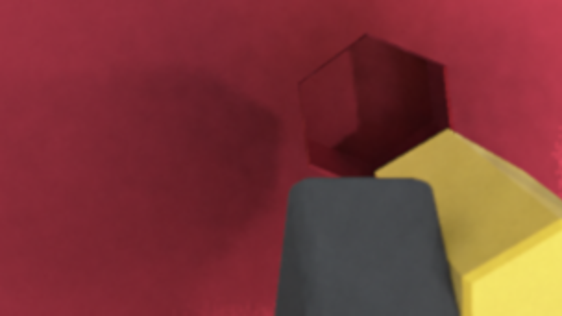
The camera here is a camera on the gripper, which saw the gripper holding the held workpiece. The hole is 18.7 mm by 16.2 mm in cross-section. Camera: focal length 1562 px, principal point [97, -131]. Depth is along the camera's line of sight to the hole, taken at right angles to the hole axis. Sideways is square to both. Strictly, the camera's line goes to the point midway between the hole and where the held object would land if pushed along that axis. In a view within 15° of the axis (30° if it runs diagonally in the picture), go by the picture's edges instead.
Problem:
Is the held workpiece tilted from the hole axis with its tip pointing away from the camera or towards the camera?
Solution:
away
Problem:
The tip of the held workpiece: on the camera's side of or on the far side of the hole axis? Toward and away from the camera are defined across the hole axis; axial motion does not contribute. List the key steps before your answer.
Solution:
Tip at [448, 212], hole at [376, 116]
Gap along the axis ≈ 28.3 mm
Pushed straight in, it lands at [402, 134]
Its miss has a component of 28.5 px away from the camera
Scale that way ≈ 8.69 px/mm
Offset = 28.5 / 8.69 = 3.3 mm
Answer: far side
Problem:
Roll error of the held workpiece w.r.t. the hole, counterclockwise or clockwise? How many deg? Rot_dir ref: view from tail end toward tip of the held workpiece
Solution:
6 degrees clockwise
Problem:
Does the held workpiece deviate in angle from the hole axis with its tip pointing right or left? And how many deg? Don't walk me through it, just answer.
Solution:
4 degrees left
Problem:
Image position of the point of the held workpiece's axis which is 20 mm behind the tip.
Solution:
[498, 265]
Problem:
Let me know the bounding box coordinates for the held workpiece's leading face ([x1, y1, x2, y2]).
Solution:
[380, 139, 516, 285]
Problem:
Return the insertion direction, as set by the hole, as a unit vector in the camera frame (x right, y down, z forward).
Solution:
[0.04, -0.09, 0.99]
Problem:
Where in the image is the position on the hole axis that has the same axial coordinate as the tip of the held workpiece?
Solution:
[417, 190]
